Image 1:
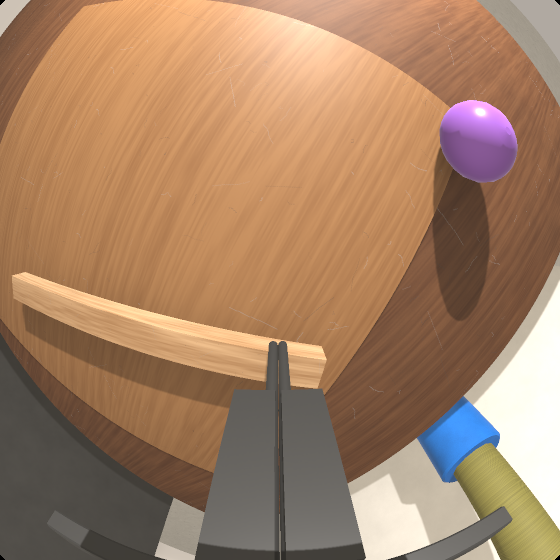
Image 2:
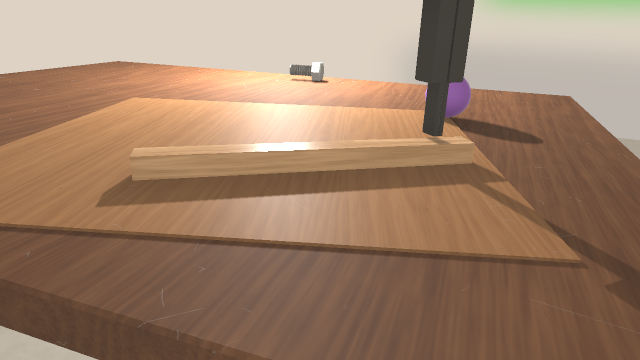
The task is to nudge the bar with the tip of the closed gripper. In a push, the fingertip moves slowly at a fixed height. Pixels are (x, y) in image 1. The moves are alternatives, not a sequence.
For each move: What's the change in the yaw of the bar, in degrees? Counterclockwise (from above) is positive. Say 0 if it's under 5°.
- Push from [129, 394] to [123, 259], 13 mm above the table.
21
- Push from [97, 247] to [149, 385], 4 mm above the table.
22
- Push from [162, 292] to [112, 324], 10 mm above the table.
0
